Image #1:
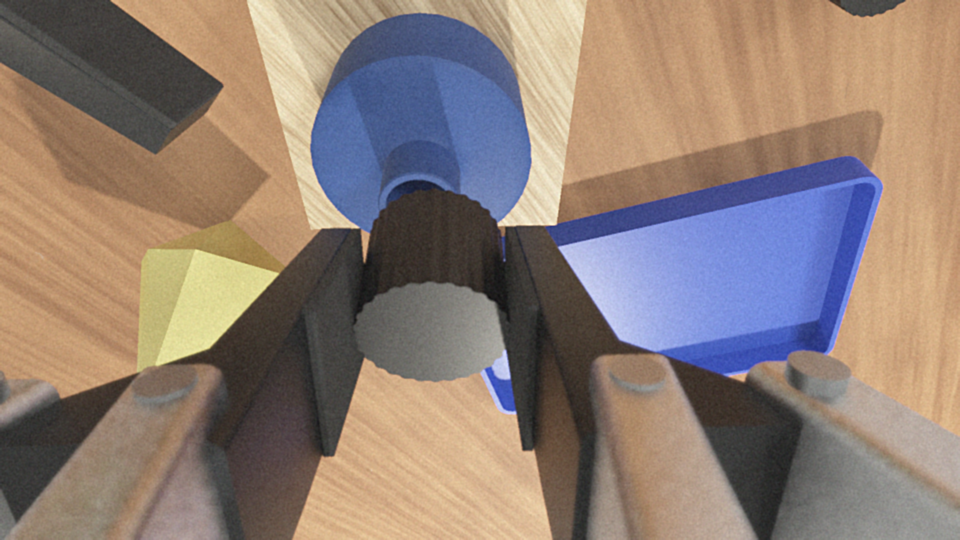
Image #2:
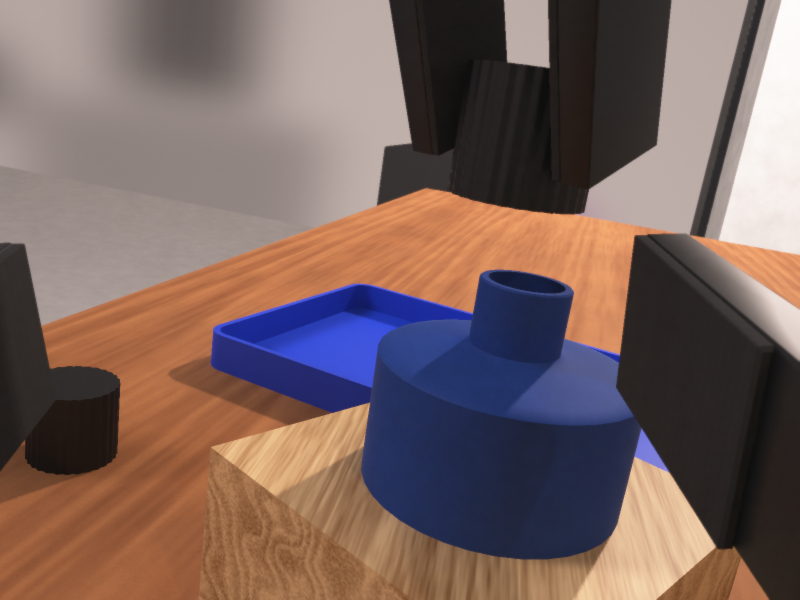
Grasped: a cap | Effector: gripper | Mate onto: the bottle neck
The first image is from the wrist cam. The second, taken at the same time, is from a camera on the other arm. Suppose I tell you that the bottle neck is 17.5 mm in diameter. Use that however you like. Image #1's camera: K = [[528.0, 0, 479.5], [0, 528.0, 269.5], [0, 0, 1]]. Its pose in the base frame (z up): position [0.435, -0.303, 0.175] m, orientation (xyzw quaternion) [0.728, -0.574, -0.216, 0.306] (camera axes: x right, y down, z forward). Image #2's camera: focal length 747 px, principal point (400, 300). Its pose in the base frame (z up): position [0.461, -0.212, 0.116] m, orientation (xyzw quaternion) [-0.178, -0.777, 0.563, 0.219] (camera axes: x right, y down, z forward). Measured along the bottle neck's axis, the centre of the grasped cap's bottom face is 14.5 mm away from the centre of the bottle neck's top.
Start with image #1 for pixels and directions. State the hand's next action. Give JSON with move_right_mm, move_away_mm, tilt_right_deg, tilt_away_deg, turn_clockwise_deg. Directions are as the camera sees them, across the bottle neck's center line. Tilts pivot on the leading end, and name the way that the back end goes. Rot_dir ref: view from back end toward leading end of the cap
{"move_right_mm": -3.7, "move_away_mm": 3.1, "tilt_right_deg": 0, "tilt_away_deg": 0, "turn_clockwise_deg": 0}
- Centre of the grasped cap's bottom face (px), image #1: (436, 243)
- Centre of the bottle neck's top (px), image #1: (419, 207)
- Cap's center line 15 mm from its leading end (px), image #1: (434, 301)
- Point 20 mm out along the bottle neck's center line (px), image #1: (414, 273)
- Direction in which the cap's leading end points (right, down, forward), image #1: [-0.04, -0.69, 0.72]
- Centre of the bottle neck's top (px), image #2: (526, 281)
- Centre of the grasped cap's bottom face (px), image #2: (515, 200)
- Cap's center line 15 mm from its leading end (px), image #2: (530, 115)
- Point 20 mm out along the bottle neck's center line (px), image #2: (547, 173)
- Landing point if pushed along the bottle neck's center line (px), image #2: (500, 277)
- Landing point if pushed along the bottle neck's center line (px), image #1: (437, 197)
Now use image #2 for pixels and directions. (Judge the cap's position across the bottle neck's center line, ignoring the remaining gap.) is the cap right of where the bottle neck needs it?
no
